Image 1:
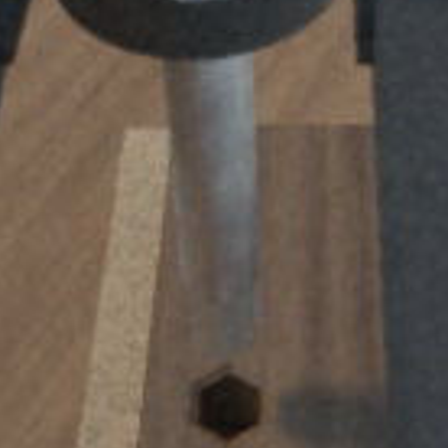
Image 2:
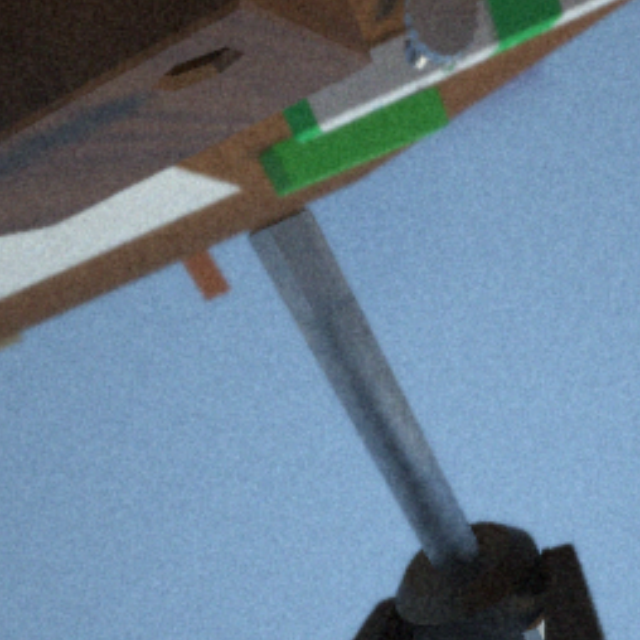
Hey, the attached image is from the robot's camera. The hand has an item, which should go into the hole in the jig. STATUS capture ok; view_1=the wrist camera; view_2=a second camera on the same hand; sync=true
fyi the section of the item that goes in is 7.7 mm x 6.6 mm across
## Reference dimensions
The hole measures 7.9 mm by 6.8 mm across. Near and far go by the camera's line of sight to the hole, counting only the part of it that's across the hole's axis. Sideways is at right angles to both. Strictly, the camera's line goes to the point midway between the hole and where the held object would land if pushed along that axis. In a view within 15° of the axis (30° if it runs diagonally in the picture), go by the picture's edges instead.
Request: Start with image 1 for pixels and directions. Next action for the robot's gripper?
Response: It's lined up and straight, so guide it straight in.
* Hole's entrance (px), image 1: [229, 401]
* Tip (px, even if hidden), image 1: [224, 330]
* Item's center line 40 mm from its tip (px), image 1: [206, 44]
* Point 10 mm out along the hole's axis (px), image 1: [225, 347]
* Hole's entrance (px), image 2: [198, 70]
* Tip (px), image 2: [277, 218]
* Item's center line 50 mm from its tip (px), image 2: [465, 572]
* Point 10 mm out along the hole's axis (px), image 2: [260, 186]
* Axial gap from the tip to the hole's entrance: 13.1 mm
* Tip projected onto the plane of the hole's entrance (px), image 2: [198, 70]
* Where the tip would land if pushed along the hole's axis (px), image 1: [229, 401]
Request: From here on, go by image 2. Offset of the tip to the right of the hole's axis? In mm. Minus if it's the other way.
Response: 0.0
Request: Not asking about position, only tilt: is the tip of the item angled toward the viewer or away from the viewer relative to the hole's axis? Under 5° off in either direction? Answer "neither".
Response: neither
